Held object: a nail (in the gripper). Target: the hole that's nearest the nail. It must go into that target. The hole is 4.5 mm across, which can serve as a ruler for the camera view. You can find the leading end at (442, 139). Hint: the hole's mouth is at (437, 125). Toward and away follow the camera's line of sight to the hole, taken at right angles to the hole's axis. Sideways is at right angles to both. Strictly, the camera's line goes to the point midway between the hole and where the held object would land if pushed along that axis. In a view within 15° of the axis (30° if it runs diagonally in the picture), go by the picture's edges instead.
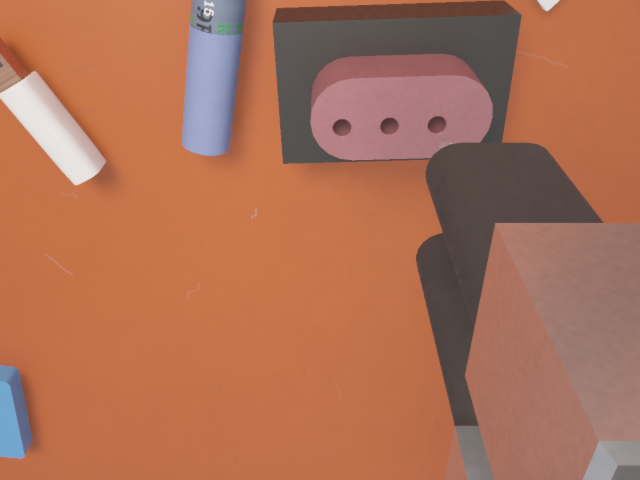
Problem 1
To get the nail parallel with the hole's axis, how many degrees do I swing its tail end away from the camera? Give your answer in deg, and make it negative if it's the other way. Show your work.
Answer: Leading end at (442, 139)
10 mm back along its center line: (450, 157)
If it were straight, that would be at (450, 157)
The difference has a component of 0.1 px farther from the camera
At about 4.0 px/mm, that's 0.1 / 4.0 = 0.0 mm
Its tail end leans asin(0.0 / 10) = 0° that way
So: 0
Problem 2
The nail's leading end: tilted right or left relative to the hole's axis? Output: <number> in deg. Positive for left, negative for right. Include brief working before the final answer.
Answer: Leading end at (442, 139)
10 mm back along its center line: (450, 157)
If it were straight, that would be at (450, 157)
The difference has a component of 0.1 px right
At about 4.7 px/mm, that's 0.1 / 4.7 = 0.0 mm
Its tail end leans asin(0.0 / 10) = 0° that way
So: 0
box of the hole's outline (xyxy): [428, 116, 446, 133]
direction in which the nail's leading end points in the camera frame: [0.00, -0.56, 0.83]
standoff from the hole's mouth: 8.4 mm
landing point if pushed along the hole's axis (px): (436, 125)
